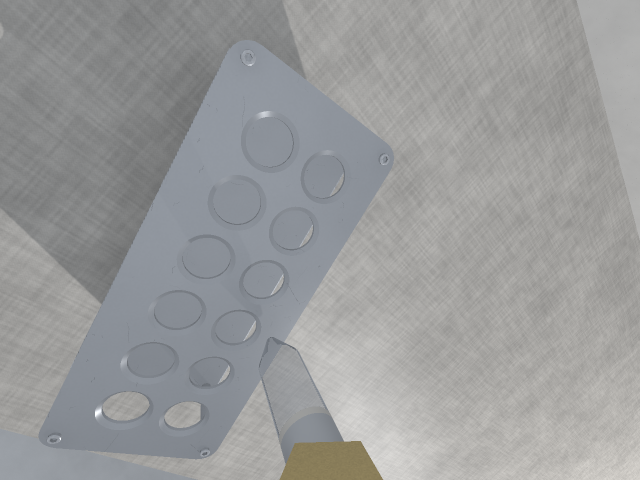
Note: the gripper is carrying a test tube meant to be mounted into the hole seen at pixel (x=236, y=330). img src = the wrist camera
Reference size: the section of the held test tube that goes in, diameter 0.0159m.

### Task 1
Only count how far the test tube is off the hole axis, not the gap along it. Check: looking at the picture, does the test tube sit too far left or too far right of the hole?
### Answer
Too far right

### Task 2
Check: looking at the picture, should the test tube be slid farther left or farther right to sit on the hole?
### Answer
Farther left

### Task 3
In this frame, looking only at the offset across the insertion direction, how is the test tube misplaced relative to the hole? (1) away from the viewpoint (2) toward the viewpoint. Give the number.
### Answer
1

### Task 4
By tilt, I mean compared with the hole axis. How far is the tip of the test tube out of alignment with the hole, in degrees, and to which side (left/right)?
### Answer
4 degrees, left

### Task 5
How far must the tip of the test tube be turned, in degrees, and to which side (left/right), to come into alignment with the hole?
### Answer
4 degrees, right

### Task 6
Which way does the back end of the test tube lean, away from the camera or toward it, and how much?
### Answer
Toward the camera, 3 degrees.

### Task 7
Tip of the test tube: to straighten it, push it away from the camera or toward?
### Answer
Toward

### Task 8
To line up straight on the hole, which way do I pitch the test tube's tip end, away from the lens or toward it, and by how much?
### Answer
Toward the lens, 3°
